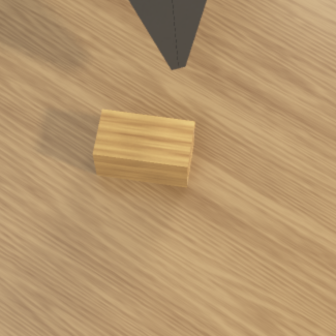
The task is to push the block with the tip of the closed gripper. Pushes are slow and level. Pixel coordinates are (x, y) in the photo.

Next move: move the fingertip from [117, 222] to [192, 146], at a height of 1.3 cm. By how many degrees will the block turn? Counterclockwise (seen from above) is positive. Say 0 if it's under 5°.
28
